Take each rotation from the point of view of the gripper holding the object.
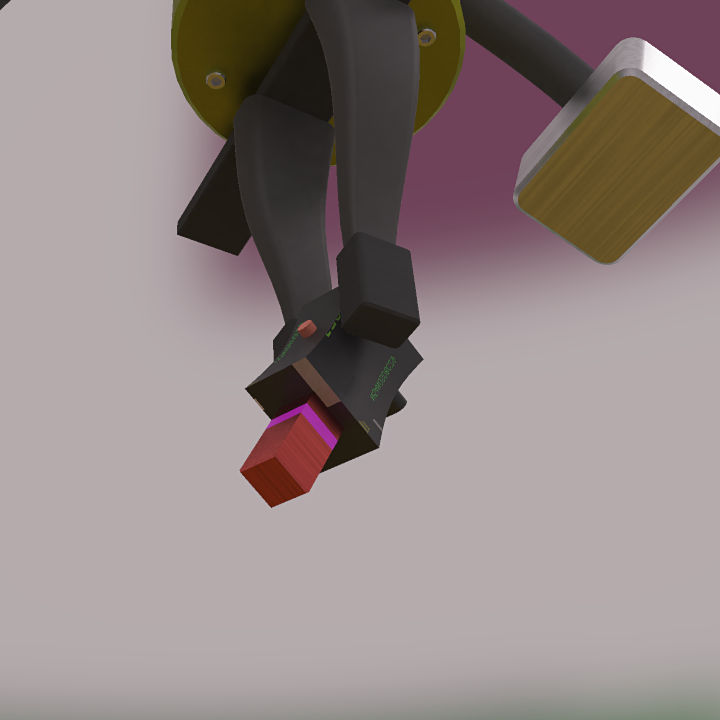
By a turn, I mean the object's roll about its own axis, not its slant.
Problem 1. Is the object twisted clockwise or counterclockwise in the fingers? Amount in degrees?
Counterclockwise, 19°

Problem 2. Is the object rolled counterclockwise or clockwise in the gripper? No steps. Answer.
Counterclockwise
